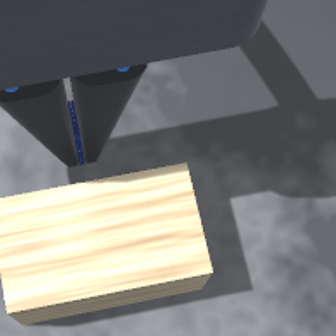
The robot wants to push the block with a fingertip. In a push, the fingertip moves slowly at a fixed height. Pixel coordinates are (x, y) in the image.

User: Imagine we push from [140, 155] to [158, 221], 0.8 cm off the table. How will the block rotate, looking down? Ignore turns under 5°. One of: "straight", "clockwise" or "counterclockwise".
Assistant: clockwise
